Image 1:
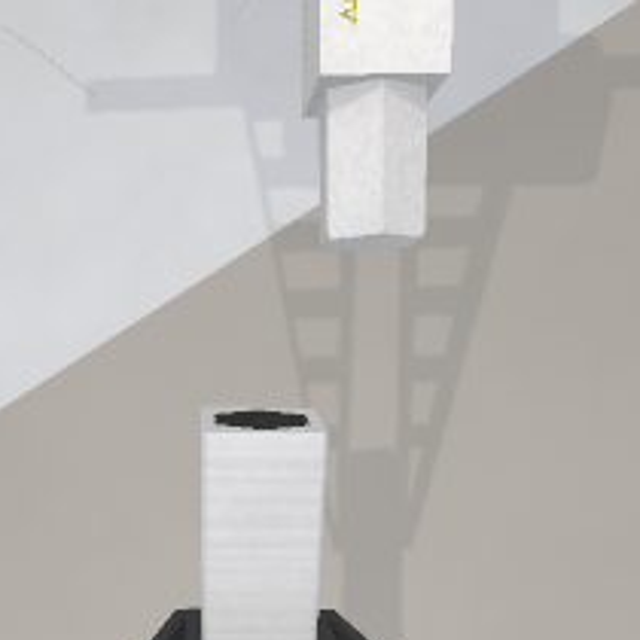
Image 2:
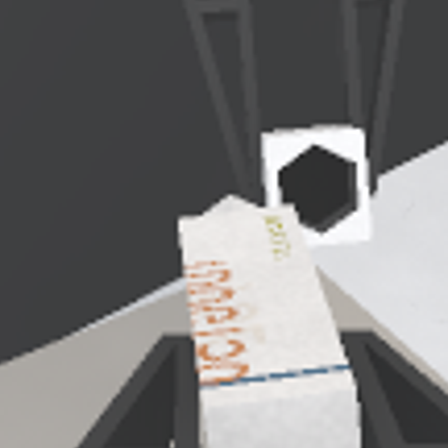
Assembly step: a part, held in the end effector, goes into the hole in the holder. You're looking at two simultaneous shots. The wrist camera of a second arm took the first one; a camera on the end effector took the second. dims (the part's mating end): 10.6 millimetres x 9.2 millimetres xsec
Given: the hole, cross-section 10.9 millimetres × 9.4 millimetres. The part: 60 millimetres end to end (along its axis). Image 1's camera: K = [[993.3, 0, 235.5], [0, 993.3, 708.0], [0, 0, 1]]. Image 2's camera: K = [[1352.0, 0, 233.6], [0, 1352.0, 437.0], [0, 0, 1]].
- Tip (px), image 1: [371, 242]
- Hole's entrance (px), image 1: [261, 419]
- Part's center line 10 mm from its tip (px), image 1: [371, 126]
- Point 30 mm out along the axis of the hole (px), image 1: [270, 65]
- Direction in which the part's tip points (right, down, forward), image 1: [0.03, 0.96, 0.28]
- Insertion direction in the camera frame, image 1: [-0.02, 0.89, 0.45]
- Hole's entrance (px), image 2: [318, 189]
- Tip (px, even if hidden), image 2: [235, 241]
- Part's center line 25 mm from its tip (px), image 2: [251, 314]
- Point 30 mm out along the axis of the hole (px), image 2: [337, 206]
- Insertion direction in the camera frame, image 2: [0.00, -0.23, 0.97]
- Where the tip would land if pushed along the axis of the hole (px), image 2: [234, 228]
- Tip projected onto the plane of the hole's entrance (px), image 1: [359, 413]
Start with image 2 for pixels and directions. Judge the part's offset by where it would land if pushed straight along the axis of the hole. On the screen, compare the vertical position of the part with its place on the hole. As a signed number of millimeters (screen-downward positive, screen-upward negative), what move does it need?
-4.7 mm
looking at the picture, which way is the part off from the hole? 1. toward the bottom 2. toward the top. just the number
1
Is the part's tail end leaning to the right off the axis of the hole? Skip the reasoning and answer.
Yes
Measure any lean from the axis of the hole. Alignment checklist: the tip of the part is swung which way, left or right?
left
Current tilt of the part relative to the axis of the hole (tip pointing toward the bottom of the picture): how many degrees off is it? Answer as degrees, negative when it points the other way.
-10
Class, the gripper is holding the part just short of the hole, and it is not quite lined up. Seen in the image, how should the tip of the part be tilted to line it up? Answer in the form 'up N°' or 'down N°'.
down 10°
